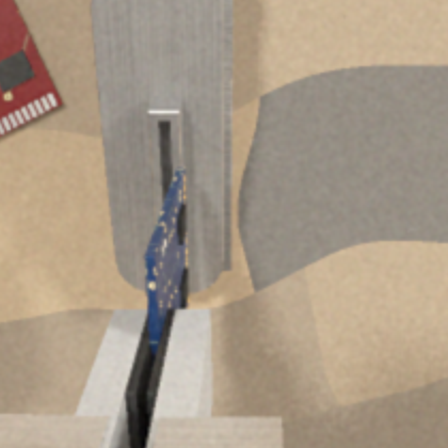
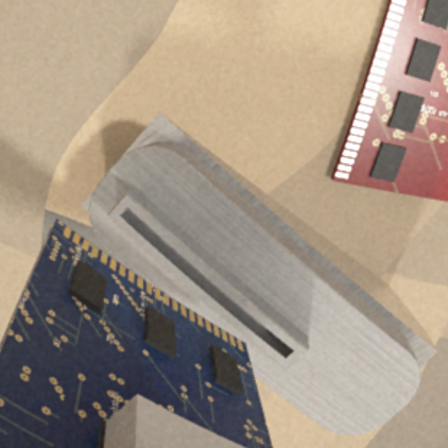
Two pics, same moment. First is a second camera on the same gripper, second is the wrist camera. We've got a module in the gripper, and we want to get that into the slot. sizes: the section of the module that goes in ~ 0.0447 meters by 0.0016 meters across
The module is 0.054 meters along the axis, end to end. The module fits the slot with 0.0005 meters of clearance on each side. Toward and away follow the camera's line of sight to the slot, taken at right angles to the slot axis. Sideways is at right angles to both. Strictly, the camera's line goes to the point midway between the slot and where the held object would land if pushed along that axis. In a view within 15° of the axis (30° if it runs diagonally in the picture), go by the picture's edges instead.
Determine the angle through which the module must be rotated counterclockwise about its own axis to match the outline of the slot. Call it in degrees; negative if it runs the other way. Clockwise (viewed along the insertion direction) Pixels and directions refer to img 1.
-1

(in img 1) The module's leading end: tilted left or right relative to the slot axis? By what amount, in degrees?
right, 3°

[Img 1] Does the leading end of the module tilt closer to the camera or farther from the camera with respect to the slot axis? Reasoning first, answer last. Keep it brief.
Leading end at (184, 264)
20 mm back along its center line: (175, 301)
If it were straight, that would be at (178, 326)
The difference has a component of 21.5 px closer to the camera
At about 3.66 px/mm, that's 21.5 / 3.66 = 5.9 mm
Its tail end leans asin(5.9 / 20) = 17° that way, so its leading end points farther from the camera
Answer: farther

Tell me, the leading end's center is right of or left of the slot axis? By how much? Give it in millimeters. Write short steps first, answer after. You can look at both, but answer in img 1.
Leading end at (184, 264), slot at (168, 209)
Gap along the axis ≈ 10.0 mm
Pushed straight in, it lands at (186, 237)
Its miss has a component of 21.3 px right
Scale that way ≈ 4.36 px/mm
Offset = 21.3 / 4.36 = 4.9 mm
Answer: right, 4.9 mm

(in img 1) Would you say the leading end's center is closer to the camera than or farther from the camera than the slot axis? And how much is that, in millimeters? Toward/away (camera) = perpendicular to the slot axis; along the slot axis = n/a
farther, 7.5 mm

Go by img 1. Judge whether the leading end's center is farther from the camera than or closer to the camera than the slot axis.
farther
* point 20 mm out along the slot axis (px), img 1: (161, 264)
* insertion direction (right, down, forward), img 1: [-0.01, -0.66, 0.75]
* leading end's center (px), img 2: (153, 289)
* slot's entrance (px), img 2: (207, 286)
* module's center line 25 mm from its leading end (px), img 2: (153, 374)
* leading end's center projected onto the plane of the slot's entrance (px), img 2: (165, 272)
